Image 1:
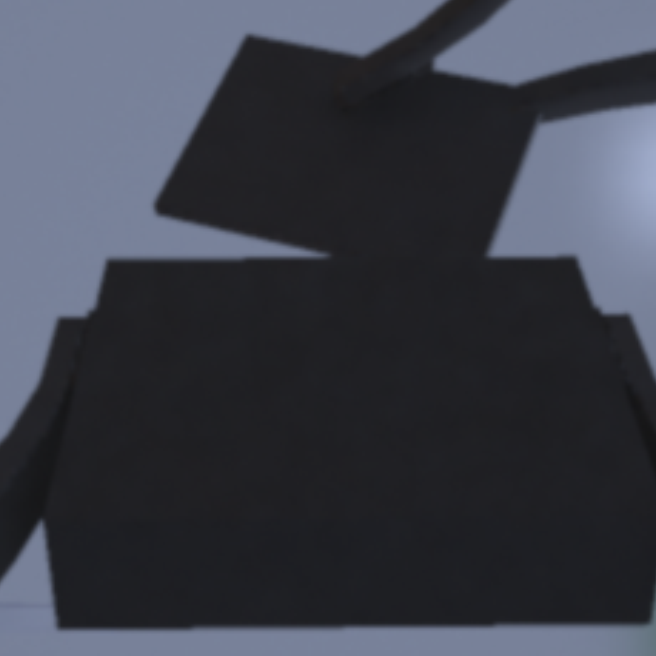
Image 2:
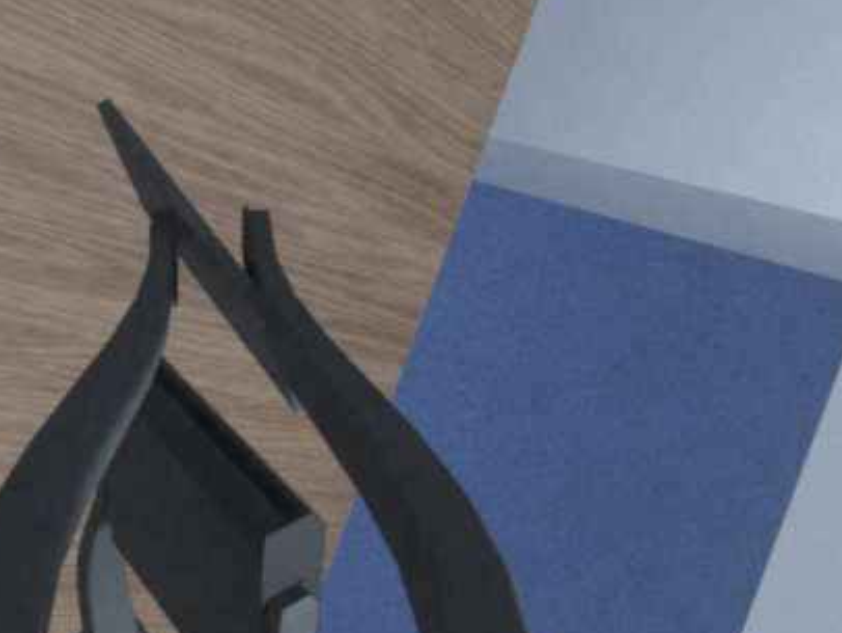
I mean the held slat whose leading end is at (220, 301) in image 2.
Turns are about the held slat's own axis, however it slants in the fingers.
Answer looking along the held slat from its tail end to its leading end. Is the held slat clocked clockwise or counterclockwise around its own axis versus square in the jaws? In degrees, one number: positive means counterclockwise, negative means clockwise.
32

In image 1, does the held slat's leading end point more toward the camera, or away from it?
toward

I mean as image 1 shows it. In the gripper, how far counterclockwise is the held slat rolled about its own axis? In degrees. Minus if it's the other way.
-32
